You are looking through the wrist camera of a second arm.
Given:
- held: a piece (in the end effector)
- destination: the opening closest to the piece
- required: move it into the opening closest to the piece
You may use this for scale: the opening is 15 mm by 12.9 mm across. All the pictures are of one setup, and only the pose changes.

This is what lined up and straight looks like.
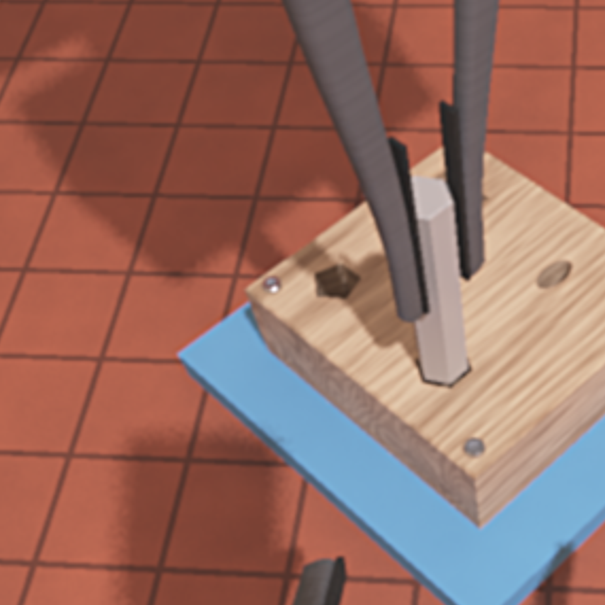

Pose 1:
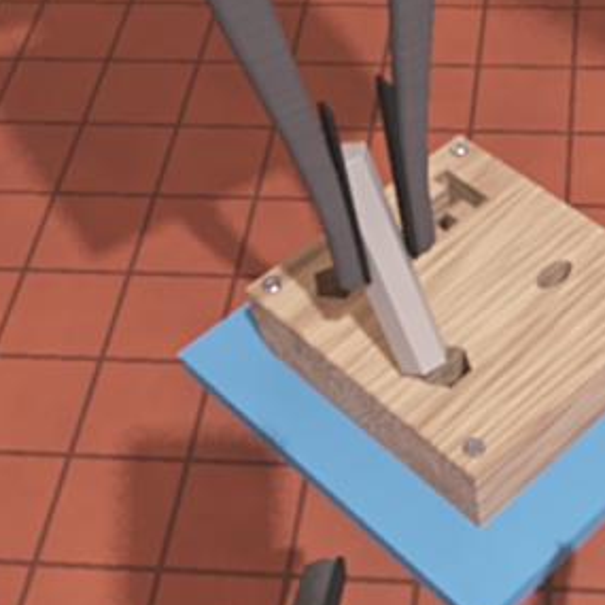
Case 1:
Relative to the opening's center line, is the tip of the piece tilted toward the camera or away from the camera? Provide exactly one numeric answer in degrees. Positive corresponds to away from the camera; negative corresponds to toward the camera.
-18
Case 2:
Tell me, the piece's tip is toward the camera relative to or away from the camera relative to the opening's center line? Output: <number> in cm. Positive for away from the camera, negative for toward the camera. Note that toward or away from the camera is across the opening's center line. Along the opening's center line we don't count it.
-0.1
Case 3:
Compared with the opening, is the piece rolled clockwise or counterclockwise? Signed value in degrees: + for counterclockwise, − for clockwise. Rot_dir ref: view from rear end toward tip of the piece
-12
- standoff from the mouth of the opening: 0.3 cm
